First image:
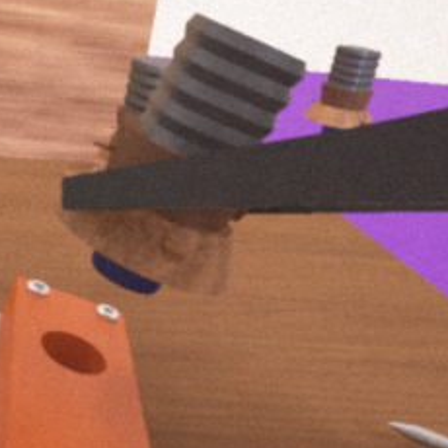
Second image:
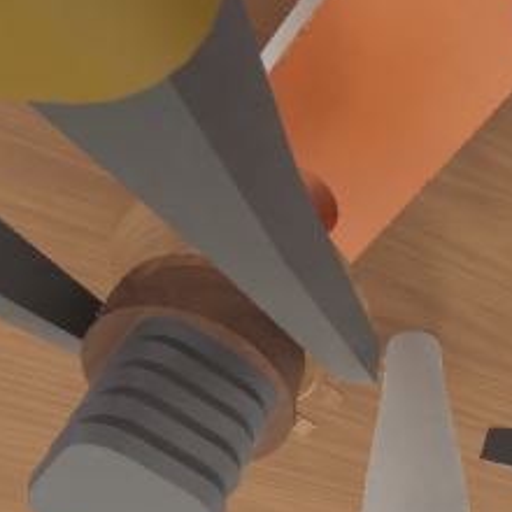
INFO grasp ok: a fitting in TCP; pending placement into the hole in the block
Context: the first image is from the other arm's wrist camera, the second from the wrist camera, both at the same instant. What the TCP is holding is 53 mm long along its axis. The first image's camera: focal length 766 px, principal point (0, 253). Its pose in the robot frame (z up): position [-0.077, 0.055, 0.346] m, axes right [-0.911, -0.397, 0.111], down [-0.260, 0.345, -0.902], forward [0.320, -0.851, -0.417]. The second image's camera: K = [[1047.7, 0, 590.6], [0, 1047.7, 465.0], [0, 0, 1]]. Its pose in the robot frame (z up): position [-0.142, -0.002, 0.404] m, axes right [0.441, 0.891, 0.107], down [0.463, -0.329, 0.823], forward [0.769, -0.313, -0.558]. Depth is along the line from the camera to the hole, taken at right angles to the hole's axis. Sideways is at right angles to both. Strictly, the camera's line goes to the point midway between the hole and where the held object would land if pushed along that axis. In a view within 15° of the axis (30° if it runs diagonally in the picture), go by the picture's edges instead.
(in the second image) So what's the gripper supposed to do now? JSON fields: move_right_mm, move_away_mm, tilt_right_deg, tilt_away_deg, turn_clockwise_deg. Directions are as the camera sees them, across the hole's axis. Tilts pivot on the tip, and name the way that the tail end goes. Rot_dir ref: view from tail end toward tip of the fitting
{"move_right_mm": 0.5, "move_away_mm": 4.3, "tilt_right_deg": 2, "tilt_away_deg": -1, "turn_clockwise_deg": 0}
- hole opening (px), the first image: (73, 352)
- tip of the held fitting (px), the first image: (123, 274)
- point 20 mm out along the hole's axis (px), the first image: (109, 279)
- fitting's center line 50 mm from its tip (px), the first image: (240, 52)
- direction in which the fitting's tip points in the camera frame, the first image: [-0.38, 0.85, 0.37]
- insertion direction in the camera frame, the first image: [-0.35, 0.85, 0.40]
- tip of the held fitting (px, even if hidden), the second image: (259, 265)
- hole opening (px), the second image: (292, 204)
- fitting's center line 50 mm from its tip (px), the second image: (130, 493)
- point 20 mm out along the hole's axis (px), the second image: (260, 270)
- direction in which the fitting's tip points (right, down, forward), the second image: [0.12, -0.72, 0.69]
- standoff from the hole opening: 24.0 mm
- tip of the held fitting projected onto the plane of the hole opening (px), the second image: (298, 186)
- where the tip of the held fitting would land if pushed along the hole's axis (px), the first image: (79, 363)
